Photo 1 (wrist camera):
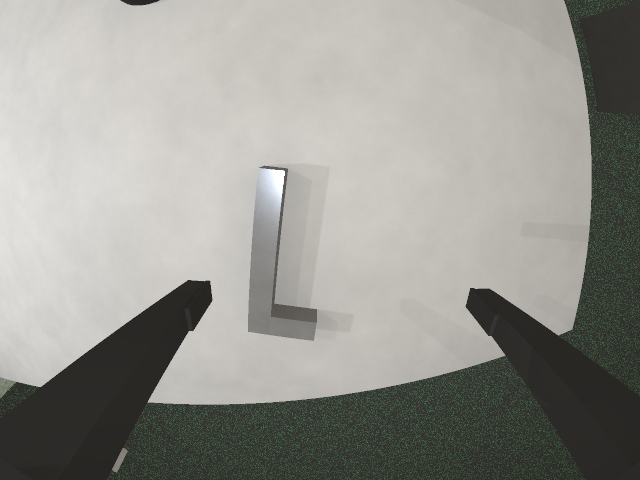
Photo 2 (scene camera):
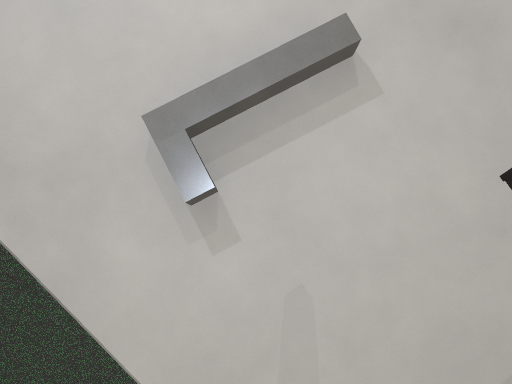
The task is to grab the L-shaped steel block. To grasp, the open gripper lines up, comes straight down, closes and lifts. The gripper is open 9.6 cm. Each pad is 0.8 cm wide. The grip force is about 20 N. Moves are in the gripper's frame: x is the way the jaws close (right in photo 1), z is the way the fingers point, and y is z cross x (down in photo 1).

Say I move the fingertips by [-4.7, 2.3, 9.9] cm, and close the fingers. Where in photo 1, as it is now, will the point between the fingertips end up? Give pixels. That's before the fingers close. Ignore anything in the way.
[262, 253]

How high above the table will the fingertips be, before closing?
1.4 cm

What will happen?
It's held firmly, and lifts cleanly.

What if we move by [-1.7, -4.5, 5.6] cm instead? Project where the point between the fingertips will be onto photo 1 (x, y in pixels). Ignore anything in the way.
[305, 156]

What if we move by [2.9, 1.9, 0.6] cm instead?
[410, 331]

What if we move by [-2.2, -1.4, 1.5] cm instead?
[287, 243]

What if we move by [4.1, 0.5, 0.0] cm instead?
[448, 309]

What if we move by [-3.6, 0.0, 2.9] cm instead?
[258, 262]

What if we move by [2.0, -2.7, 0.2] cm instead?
[407, 224]

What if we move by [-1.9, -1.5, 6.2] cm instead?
[301, 214]

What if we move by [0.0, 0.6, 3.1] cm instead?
[338, 275]
